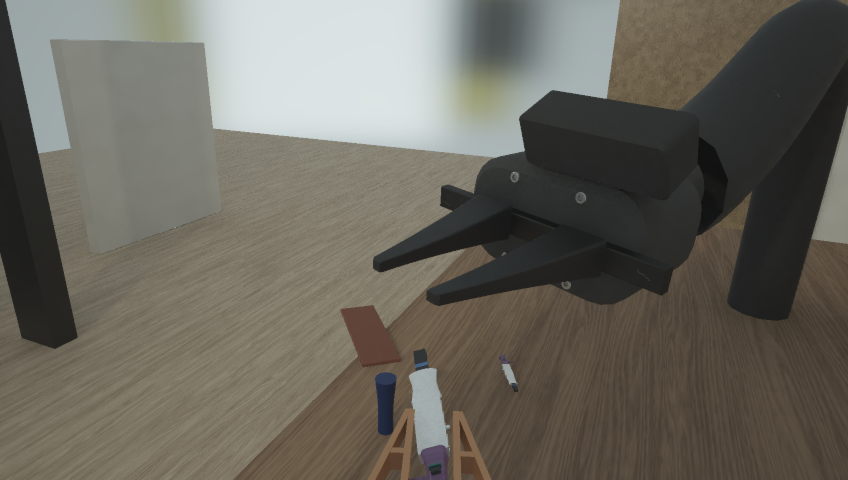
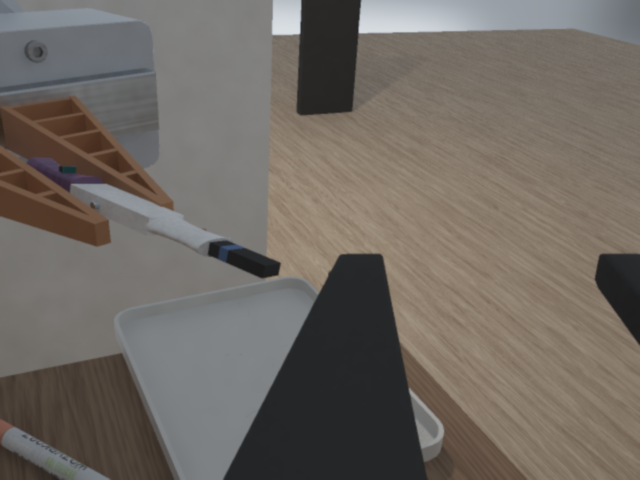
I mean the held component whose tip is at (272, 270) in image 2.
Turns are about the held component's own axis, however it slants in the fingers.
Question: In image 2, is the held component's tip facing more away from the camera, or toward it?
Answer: toward

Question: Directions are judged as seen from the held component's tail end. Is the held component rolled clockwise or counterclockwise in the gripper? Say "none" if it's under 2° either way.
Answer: counterclockwise

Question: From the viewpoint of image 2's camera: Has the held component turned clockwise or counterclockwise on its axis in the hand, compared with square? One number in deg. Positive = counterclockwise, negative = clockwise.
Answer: -15.2

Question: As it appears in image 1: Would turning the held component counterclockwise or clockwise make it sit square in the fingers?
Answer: clockwise
